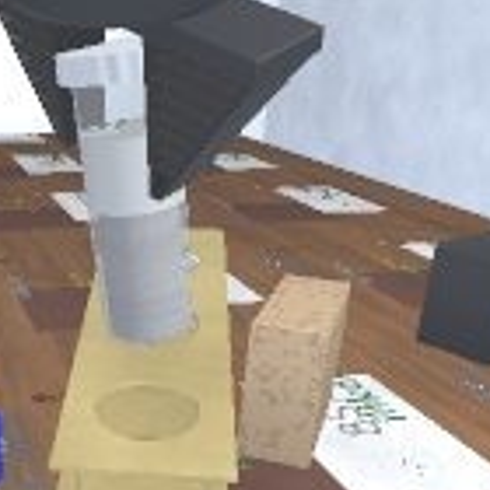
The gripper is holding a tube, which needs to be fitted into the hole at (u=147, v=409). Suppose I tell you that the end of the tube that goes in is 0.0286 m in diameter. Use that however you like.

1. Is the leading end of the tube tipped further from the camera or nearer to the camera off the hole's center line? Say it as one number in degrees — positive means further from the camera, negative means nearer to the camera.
-5

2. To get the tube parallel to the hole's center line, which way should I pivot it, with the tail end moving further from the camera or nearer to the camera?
nearer

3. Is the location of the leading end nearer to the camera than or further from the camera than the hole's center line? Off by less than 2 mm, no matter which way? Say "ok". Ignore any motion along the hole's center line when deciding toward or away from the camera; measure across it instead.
further

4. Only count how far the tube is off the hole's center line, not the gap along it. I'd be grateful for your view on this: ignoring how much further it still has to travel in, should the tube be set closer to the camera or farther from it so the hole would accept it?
closer

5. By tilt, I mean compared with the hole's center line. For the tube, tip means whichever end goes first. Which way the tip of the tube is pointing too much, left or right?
It points too much to the right.
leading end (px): (149, 328)
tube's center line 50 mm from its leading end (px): (133, 170)
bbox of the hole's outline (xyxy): [94, 381, 199, 441]
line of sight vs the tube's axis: 66°
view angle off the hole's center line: 55°
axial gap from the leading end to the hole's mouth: 11.6 mm
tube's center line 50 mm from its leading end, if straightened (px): (158, 173)
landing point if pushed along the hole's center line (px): (148, 360)
